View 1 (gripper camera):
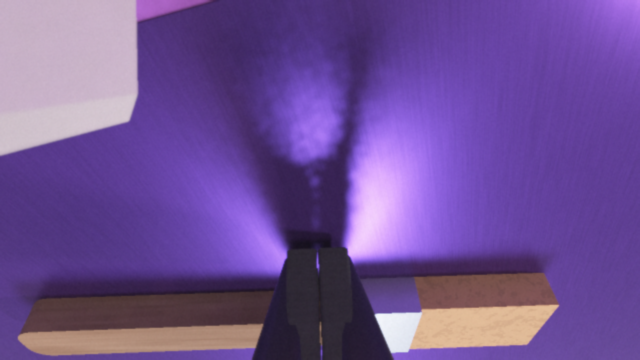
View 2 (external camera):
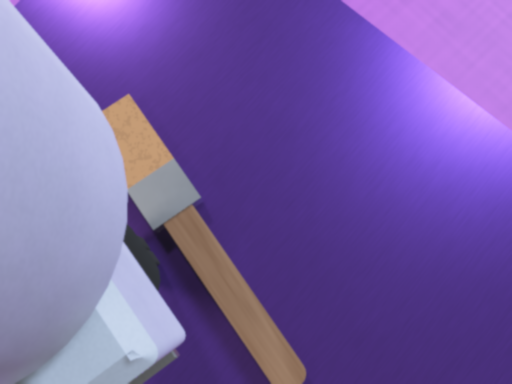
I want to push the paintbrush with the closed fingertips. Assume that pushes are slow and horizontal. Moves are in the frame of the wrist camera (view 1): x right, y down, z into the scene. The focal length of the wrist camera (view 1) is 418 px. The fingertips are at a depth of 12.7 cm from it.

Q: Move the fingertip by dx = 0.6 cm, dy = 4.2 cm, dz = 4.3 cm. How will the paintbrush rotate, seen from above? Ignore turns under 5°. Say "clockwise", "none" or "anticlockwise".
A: clockwise
